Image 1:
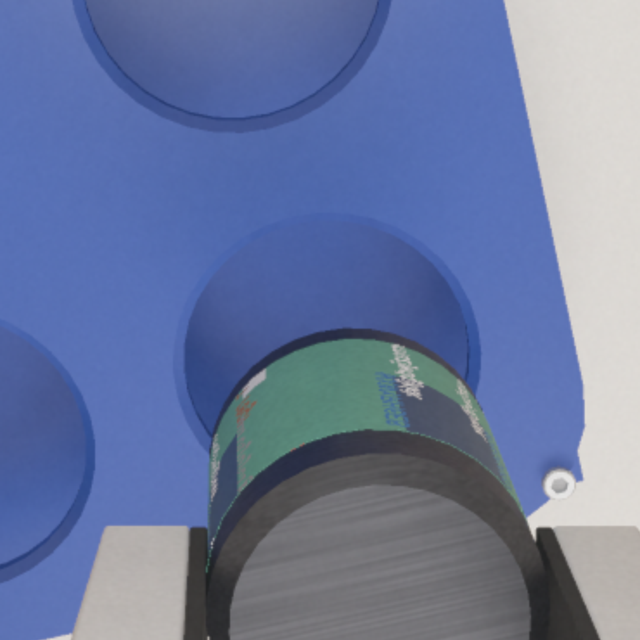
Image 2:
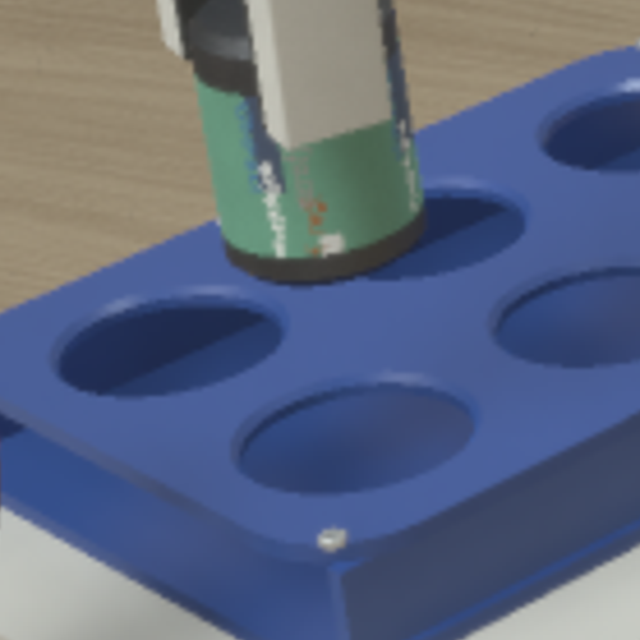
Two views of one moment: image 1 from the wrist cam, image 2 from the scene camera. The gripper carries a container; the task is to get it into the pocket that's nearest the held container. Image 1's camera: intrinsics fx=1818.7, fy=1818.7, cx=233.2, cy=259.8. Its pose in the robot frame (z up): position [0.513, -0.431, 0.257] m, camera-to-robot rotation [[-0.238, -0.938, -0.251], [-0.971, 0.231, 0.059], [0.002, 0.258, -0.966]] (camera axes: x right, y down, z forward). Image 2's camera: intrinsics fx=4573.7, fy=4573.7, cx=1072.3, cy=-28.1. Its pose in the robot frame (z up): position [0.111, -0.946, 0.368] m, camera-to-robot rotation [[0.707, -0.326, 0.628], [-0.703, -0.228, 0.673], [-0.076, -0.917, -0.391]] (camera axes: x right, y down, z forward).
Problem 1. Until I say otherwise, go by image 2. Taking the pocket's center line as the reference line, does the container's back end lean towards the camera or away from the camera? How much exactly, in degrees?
0°
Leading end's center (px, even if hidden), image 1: (349, 455)
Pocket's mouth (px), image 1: (327, 362)
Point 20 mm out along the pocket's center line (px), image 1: (336, 418)
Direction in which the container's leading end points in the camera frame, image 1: [-0.01, -0.26, 0.96]
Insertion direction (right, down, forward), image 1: [0.00, -0.26, 0.97]
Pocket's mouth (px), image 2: (355, 431)
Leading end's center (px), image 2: (327, 246)
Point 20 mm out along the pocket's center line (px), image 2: (337, 312)
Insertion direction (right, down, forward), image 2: [0.08, 0.92, 0.39]
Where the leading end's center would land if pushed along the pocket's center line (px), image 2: (357, 433)
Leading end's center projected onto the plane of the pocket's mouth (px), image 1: (332, 363)
